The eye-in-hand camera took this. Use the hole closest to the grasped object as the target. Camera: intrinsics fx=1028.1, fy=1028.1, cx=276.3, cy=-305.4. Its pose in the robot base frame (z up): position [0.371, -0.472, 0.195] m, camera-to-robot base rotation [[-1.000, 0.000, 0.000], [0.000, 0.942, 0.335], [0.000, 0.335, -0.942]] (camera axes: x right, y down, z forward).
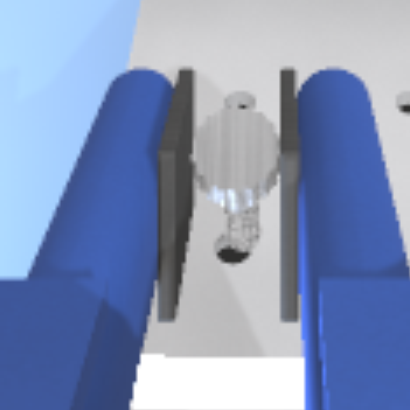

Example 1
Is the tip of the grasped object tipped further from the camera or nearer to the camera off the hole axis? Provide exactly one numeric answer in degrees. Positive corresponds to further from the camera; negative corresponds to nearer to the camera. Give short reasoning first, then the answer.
If it were straight, the grasped object would be seen about 43° from end-on
It's seen about 25° from end-on
Its tail end leans 43 - 25 = 18° nearer to the camera, so its tip points further from the camera
So: 18

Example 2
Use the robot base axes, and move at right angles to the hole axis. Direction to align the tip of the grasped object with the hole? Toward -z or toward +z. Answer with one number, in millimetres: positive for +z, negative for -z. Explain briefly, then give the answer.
Move to the right ≈ -1.6 mm, along [-1.00, 0.00, -0.05]
Move further from the camera ≈ 2.9 mm, along [0.05, 0.00, -1.00]
z: -1.6 × -0.05 + 2.9 × -1.0 = -2.8 mm
So: -2.8

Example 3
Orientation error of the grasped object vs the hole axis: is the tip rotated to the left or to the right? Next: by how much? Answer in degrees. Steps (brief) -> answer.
Tip at (243, 235)
20 mm back along its center line: (237, 164)
If it were straight, that would be at (242, 125)
The difference has a component of 5.7 px to the left
At about 7.27 px/mm, that's 5.7 / 7.27 = 0.8 mm
Its tail end leans asin(0.8 / 20) = 2° that way, so its tip points to the right
So: Right, 2°

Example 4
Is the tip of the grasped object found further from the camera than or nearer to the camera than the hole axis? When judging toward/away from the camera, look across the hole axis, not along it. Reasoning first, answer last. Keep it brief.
Tip at (243, 235), hole at (233, 247)
Gap along the axis ≈ 5.5 mm
Pushed straight in, it lands at (244, 263)
Its miss has a component of 16.5 px nearer to the camera
Scale that way ≈ 5.65 px/mm
Offset = 16.5 / 5.65 = 2.9 mm
So: Nearer

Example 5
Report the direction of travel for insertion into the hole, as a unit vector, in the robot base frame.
[0.00, 1.00, 0.00]

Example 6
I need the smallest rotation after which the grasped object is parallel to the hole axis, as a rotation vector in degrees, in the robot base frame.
[18, 0, -1]
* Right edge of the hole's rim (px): (252, 246)
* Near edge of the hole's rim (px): (233, 263)
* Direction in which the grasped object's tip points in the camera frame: [0.02, 0.79, 0.61]
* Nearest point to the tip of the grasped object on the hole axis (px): (232, 219)
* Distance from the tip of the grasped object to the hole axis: 3.3 mm
